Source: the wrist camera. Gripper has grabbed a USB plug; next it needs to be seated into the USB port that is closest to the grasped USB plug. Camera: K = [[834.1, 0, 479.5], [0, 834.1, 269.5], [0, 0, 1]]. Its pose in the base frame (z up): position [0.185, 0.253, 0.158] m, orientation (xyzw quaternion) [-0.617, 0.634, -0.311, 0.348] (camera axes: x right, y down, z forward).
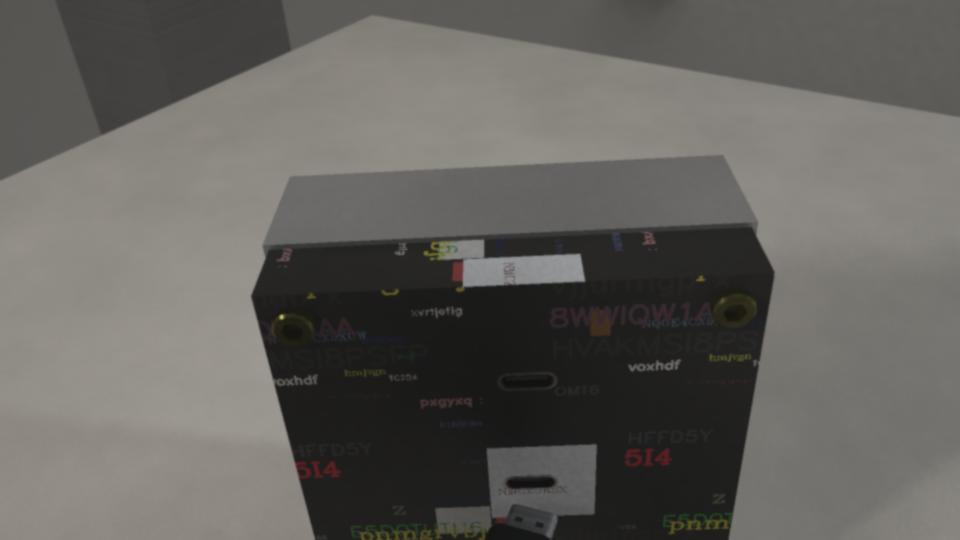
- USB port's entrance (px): [530, 482]
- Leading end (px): [534, 512]
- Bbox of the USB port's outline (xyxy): [506, 476, 554, 488]
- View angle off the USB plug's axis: 50°
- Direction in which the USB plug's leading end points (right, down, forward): [0.33, -0.51, 0.79]
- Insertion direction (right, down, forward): [0.00, -0.57, 0.82]
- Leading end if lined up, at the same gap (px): [531, 502]
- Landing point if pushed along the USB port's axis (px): [533, 492]

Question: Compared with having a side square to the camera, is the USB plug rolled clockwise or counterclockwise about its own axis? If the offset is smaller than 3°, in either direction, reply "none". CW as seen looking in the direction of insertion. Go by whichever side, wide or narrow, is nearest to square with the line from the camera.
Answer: Counterclockwise

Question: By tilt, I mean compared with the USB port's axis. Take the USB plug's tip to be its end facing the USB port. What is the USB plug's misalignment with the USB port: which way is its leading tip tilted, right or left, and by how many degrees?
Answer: Right, 19 degrees

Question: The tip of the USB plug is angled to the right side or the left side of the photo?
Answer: It is angled to the right side.

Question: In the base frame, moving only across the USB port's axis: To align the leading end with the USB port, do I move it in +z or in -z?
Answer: +z

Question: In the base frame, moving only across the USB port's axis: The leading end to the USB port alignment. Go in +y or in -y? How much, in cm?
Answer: +y, 0.04 cm

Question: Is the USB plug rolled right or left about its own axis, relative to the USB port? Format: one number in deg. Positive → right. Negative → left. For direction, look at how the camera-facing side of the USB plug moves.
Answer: +2

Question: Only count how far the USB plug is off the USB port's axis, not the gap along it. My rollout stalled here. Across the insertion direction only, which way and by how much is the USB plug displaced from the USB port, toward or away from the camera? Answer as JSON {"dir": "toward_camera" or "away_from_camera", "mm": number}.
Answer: {"dir": "away_from_camera", "mm": 2.6}

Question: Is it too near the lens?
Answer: No

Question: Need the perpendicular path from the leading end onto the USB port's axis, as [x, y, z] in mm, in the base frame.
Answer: [0.0, 0.4, 2.6]

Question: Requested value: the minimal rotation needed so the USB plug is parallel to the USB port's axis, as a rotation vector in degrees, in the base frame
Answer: [0, -3, 19]

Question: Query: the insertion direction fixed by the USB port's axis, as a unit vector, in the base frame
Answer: [1.00, 0.00, 0.00]

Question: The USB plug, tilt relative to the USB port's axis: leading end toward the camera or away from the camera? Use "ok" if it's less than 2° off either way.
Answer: Away
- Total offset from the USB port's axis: 0.27 cm
